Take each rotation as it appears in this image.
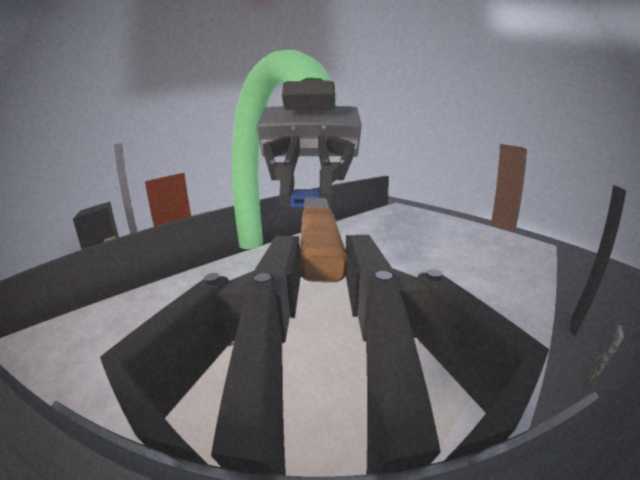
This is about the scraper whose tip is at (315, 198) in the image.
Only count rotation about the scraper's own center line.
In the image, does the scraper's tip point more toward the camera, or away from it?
away
